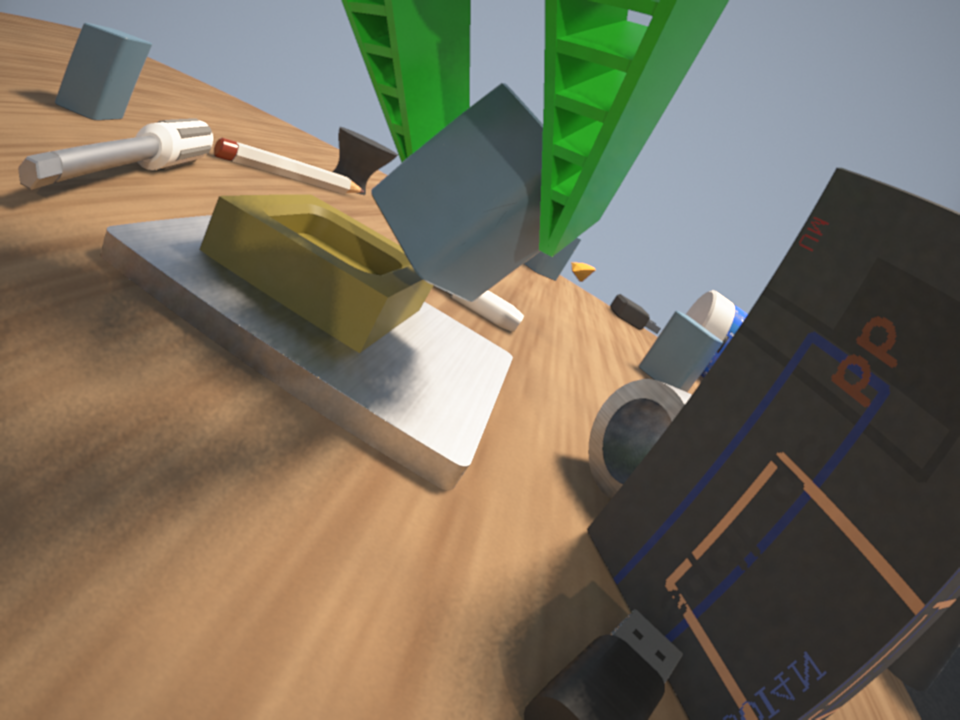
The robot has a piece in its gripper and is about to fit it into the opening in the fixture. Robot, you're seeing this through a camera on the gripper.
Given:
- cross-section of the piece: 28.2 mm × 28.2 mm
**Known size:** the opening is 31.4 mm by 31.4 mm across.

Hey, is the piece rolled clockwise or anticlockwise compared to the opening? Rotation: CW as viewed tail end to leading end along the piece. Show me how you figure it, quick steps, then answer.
Across its leading end, its midline runs from (398, 207) to (448, 292)
Matched to the opening, that would run from (387, 203) to (457, 293)
So it's rolled about 26° clockwise
Answer: Clockwise
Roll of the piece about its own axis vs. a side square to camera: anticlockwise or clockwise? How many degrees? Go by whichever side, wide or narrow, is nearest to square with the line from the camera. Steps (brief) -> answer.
Across its leading end, its midline runs from (398, 207) to (448, 292)
Square to the camera, that would run from (385, 203) to (458, 291)
So it's rolled about 32° clockwise
Answer: Clockwise, 32°
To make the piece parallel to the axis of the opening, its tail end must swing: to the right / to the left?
Left
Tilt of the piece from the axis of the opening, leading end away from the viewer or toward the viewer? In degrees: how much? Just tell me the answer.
Away, 5°
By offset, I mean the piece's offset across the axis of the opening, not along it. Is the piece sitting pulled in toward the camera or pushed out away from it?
Pulled in toward the camera, 10.1 mm.
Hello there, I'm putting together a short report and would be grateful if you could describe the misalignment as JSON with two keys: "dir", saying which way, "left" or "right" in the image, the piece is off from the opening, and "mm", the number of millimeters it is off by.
{"dir": "right", "mm": 19.1}
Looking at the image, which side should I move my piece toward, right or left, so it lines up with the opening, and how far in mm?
Left, 19.1 mm
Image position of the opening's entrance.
(341, 235)
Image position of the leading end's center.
(422, 247)
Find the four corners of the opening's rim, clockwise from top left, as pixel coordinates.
(261, 209), (320, 206), (411, 259), (369, 273)
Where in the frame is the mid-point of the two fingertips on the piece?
(500, 199)
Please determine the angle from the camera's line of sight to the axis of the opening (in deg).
76°
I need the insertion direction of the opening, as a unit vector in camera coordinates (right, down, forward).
[-0.49, 0.81, 0.32]
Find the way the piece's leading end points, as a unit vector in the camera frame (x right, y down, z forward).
[-0.78, 0.56, 0.28]
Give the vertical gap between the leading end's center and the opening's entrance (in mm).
8.6 mm
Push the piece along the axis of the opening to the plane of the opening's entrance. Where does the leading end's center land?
(405, 279)
